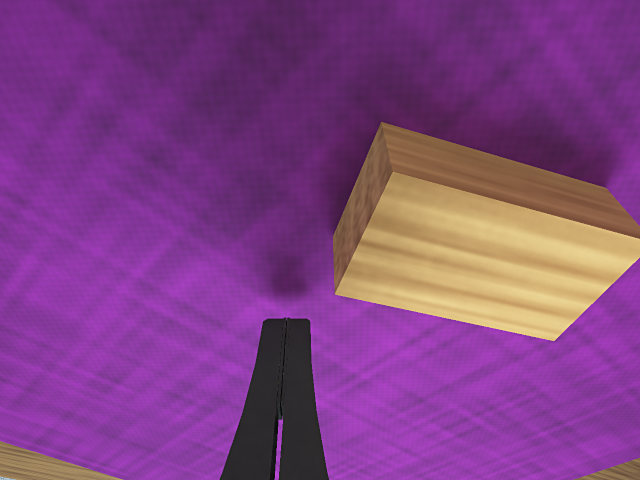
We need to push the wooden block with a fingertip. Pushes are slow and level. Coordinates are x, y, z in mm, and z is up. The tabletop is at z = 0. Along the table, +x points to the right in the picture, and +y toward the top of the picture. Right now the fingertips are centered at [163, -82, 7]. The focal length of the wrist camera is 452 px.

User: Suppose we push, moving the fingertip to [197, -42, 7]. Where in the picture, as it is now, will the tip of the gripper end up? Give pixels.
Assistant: [438, 201]

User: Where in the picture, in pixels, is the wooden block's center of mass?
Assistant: [474, 239]

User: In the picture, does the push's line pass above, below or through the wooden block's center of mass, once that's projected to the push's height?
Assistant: Above it

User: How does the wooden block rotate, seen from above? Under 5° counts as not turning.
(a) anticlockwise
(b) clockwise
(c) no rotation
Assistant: b
